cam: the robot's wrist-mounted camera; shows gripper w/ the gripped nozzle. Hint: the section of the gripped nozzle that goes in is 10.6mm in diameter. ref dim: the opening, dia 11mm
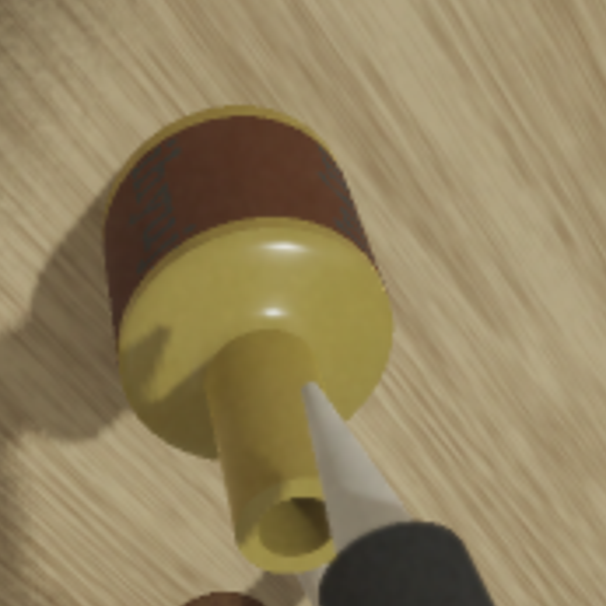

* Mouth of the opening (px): [297, 527]
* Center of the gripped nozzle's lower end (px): [309, 389]
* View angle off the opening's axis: 43 deg
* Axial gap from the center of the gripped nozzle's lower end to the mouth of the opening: 0.002 m
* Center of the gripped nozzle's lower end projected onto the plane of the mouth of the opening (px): [307, 380]
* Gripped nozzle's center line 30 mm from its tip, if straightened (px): [355, 552]
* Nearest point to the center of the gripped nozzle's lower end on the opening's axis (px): [299, 536]
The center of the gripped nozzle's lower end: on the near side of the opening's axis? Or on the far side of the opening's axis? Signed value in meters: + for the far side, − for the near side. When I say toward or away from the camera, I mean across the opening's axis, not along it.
-0.024
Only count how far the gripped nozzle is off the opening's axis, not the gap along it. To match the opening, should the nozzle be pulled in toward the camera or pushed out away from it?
Pushed out
